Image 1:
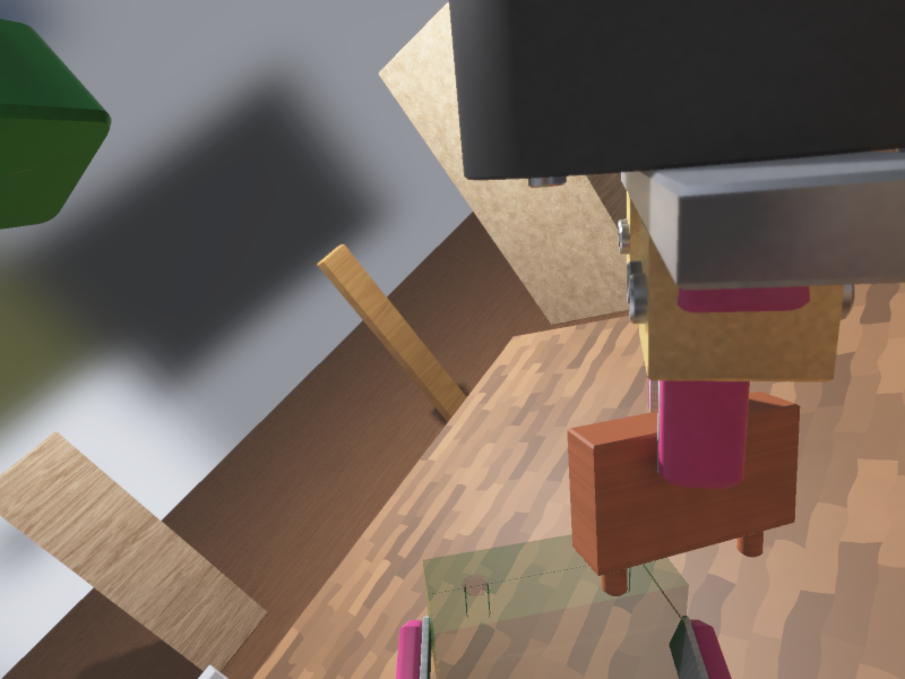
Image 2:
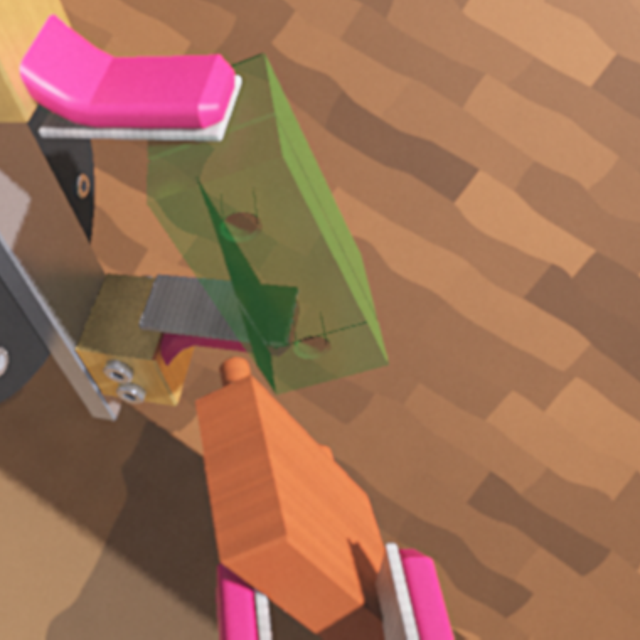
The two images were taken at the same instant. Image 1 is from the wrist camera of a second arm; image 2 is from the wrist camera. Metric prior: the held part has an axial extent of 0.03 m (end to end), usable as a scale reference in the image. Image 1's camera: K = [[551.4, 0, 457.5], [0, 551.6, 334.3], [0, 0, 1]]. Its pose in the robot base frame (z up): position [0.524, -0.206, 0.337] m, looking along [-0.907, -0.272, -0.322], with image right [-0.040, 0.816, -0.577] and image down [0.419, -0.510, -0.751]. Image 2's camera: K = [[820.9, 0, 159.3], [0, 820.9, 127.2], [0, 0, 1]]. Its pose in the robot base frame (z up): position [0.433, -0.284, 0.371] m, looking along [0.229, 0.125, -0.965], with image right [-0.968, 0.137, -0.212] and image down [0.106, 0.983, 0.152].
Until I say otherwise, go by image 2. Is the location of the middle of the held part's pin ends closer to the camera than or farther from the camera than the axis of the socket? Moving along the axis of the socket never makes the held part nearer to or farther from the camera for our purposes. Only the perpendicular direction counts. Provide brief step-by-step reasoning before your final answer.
Image 2: leading end at (277, 409), socket at (279, 291)
Image 1: leading end at (684, 570), socket at (548, 571)
Let g be the gap along the axis, d the offset away from image 2's camera, and s the offset to the right in image 2
s ≈ -2.6 mm
In image 2 it looks 18.0 mm out along the axis: 0.77 g + 0.64 d + 0.01 s = 18.0
In image 1 it looks 24.4 mm across the axis (right is positive): 1.0 d - 0.04 s = 24.4
Solving: g = 3.2 mm, d = 24.3 mm
So: Farther
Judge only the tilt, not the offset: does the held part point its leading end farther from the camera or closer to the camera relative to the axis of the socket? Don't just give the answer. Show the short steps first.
If it were straight, the held part would be seen about 58° from end-on
It's seen about 56° from end-on
Its rear end leans 58 - 56 = 2° closer to the camera, so its leading end points farther from the camera
So: Farther
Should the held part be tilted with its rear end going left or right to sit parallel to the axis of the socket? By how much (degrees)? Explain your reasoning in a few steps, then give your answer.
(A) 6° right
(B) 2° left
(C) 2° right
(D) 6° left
Leading end at (277, 409)
20 mm back along its center line: (308, 534)
If it were straight, that would be at (293, 539)
The difference has a component of 15.6 px right
At about 7.3 px/mm, that's 15.6 / 7.3 = 2.1 mm
Its rear end leans asin(2.1 / 20) = 6° that way, so its leading end points left
So: D
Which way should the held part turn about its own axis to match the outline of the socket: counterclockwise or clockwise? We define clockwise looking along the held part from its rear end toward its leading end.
Clockwise
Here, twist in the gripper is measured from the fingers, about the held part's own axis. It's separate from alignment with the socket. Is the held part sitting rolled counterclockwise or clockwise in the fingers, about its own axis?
Counterclockwise
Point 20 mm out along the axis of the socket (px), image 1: (547, 482)
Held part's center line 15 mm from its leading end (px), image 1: (684, 495)
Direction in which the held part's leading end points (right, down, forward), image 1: [0.08, 0.98, 0.20]
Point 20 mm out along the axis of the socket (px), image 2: (297, 418)
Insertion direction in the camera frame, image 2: [0.00, -0.62, 0.78]
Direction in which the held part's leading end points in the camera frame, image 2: [-0.10, -0.58, 0.81]
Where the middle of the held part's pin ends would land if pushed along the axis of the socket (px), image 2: (275, 391)
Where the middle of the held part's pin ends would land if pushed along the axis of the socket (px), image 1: (683, 585)
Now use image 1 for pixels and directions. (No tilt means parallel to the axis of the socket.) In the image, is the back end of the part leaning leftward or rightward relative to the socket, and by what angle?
Leftward, 3°
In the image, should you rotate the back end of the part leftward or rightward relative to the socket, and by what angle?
Rightward, 3°
